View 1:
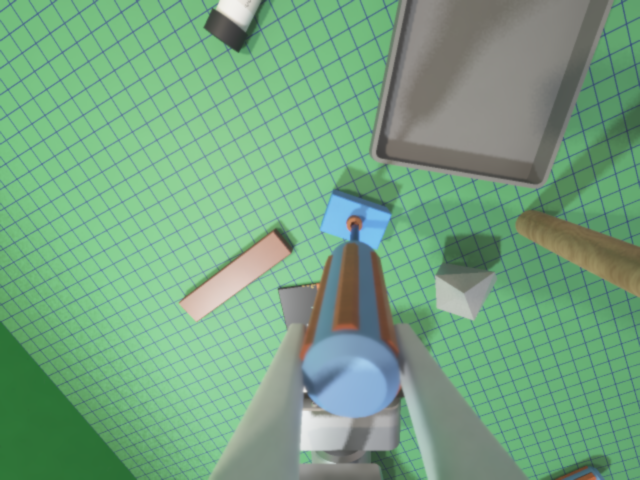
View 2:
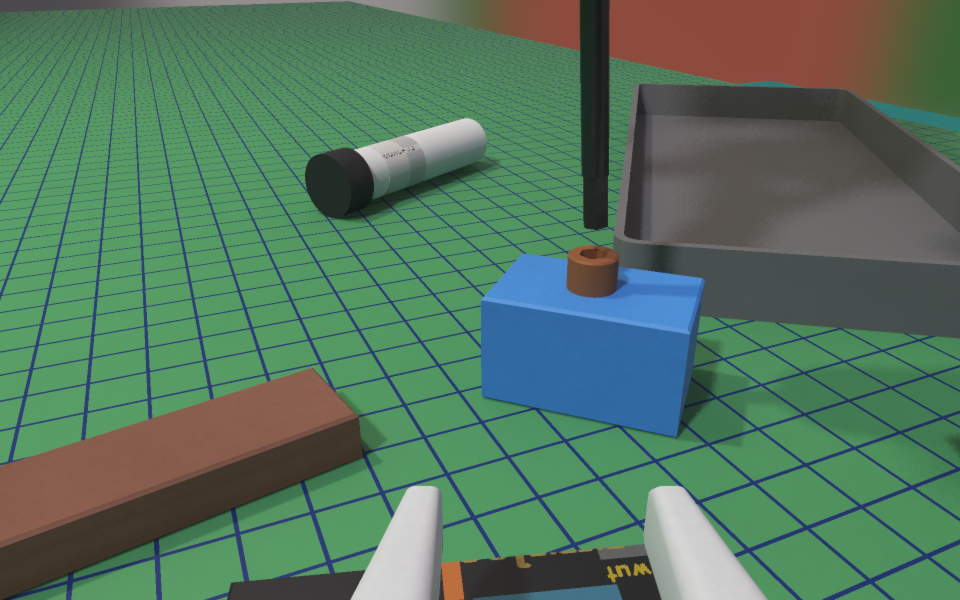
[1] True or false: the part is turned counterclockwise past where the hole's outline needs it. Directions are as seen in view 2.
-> True
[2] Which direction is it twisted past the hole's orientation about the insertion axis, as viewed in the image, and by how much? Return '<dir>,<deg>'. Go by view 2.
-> counterclockwise,18
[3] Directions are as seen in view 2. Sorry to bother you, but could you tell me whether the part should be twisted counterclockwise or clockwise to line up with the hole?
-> Clockwise
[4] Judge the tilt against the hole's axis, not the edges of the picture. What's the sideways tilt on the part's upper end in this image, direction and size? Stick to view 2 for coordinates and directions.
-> Left, 4°
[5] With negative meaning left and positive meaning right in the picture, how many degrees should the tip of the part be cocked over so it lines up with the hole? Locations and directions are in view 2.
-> -4°
